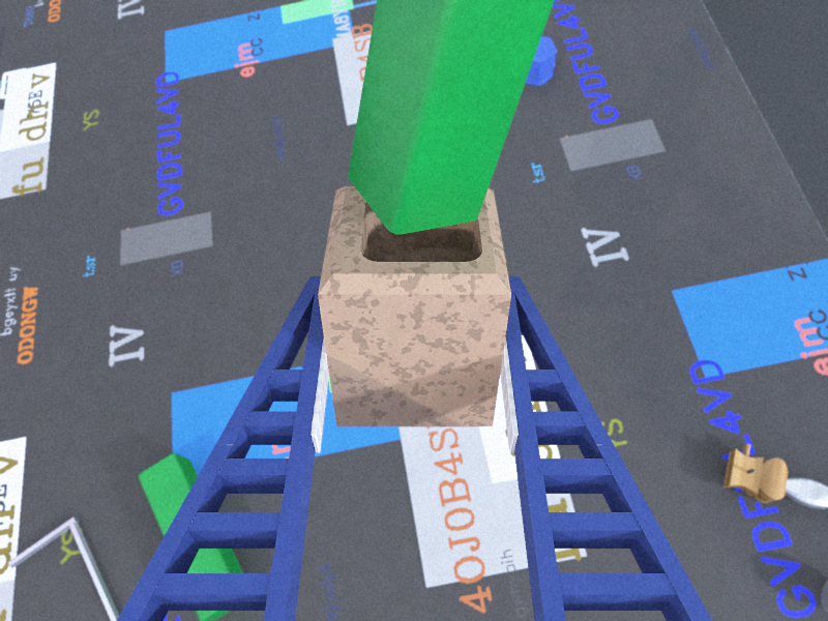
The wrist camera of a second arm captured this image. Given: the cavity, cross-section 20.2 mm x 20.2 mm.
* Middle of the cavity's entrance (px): [421, 225]
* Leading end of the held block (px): [412, 198]
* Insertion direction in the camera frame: [0.00, 0.73, 0.68]
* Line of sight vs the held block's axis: 57.0°
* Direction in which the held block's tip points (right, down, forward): [-0.21, 0.70, 0.68]
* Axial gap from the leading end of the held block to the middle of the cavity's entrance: 5 mm
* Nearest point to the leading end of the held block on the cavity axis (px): [421, 201]
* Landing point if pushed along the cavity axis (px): [412, 223]

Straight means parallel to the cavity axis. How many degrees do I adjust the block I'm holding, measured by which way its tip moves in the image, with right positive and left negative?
12.3°

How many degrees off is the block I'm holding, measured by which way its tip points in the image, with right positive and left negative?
-12.3°

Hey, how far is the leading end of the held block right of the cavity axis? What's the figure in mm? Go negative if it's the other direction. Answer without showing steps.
-2

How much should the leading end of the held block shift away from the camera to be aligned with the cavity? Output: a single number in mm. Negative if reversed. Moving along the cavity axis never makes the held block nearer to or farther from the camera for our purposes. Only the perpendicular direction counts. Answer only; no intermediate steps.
-1

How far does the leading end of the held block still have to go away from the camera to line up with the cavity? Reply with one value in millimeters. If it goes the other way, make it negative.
-1

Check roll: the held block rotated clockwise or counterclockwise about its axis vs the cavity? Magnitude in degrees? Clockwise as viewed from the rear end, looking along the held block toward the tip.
30.2° counterclockwise

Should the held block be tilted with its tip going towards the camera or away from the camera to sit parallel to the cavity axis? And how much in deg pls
1.2° towards

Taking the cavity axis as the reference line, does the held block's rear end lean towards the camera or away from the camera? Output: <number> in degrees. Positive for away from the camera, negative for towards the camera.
-1.2
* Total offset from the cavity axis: 2 mm
